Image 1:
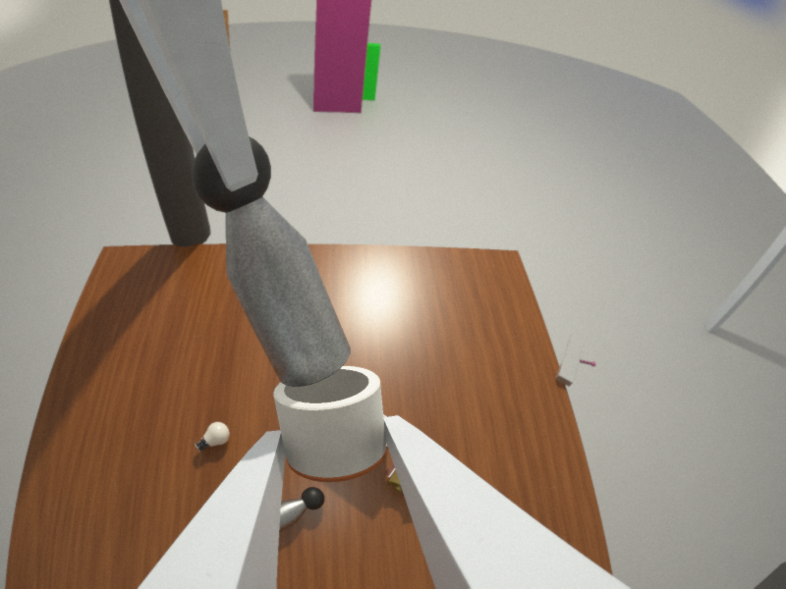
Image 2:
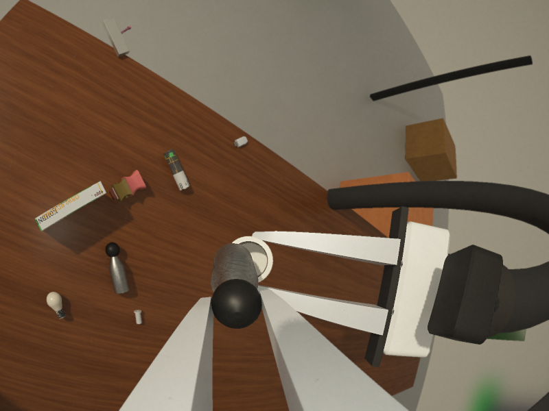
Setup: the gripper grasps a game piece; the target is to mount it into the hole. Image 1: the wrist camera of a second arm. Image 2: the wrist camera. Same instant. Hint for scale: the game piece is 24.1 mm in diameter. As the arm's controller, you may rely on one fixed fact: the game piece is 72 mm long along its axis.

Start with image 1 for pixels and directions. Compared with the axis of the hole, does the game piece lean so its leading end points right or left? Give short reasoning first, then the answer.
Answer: Leading end at (314, 363)
50 mm back along its center line: (246, 210)
If it were straight, that would be at (295, 197)
The difference has a component of 48.4 px left
At about 3.56 px/mm, that's 48.4 / 3.56 = 13.6 mm
Its back end leans asin(13.6 / 50) = 16° that way, so its leading end points right
=> Right
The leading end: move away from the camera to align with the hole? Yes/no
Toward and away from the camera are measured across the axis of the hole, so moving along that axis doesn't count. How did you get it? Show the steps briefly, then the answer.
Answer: Leading end at (314, 363), hole at (326, 384)
Gap along the axis ≈ 3.7 mm
Pushed straight in, it lands at (316, 374)
Its miss has a component of 11.4 px away from the camera
Scale that way ≈ 1.23 px/mm
Offset = 11.4 / 1.23 = 9.3 mm
=> No
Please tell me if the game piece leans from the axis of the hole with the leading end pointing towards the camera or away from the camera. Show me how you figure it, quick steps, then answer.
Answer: If it were straight, the game piece would be seen about 71° from end-on
It's seen about 63° from end-on
Its back end leans 71 - 63 = 8° towards the camera, so its leading end points away from the camera
=> Away
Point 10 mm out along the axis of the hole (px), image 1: (322, 352)
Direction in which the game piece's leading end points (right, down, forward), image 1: [0.31, 0.87, 0.39]
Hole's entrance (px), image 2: (248, 260)
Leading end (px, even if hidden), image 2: (233, 261)
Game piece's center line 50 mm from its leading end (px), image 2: (235, 293)
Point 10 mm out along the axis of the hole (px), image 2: (248, 260)
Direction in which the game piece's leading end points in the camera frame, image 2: [-0.15, -0.12, 0.98]
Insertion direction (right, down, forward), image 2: [-0.05, 0.18, 0.98]
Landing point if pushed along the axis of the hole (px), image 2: (233, 261)
